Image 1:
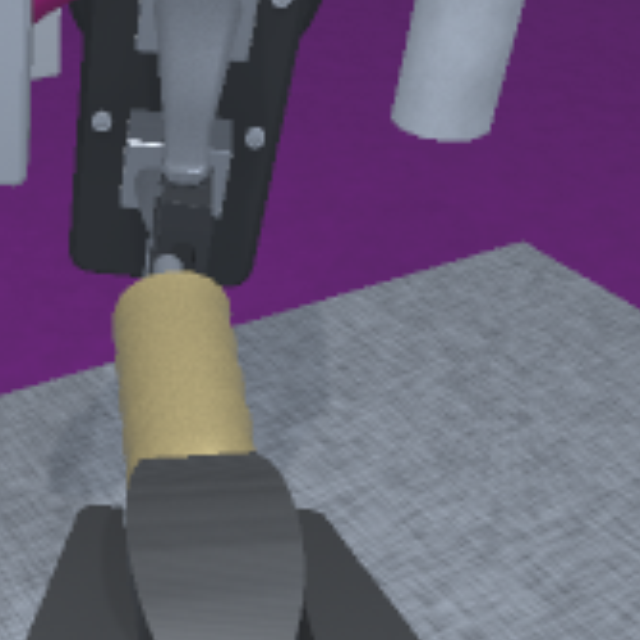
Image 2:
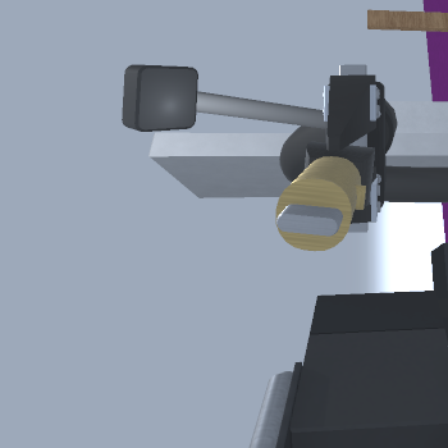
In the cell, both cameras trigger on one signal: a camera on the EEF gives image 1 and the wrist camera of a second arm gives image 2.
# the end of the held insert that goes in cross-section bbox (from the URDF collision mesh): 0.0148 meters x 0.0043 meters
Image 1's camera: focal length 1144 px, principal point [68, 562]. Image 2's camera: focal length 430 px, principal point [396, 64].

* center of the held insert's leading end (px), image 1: [167, 293]
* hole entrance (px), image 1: [178, 278]
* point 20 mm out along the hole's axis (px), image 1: [174, 343]
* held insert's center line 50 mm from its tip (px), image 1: [200, 532]
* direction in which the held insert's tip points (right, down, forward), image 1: [-0.03, -0.76, 0.65]
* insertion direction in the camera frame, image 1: [0.10, -0.72, 0.68]
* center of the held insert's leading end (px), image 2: [307, 224]
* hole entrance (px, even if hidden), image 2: [377, 319]
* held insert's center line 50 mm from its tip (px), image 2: [335, 178]
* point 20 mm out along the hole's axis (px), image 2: [376, 256]
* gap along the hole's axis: 29.6 mm
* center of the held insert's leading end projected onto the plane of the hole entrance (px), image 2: [280, 306]
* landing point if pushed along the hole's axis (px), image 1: [174, 197]
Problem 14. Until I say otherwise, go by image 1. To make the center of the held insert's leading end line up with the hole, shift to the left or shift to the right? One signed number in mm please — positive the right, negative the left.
1.8
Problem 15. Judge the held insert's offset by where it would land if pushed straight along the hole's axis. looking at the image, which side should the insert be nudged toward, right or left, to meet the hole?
right
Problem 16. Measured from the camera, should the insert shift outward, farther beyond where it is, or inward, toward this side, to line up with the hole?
Outward
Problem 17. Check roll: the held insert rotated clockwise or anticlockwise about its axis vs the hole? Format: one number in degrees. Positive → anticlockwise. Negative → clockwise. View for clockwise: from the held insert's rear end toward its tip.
6.7
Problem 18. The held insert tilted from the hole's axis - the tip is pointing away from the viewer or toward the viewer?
toward
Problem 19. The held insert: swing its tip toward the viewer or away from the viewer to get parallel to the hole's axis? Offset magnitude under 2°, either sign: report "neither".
away
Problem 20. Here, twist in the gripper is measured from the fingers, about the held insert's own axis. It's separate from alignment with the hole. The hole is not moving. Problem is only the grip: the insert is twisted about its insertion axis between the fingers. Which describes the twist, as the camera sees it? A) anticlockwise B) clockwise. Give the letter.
A
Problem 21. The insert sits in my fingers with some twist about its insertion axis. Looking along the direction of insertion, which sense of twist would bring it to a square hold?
Clockwise
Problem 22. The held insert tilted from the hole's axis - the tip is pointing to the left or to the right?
left
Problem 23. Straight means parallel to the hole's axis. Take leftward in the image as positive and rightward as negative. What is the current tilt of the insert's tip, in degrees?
7.3°
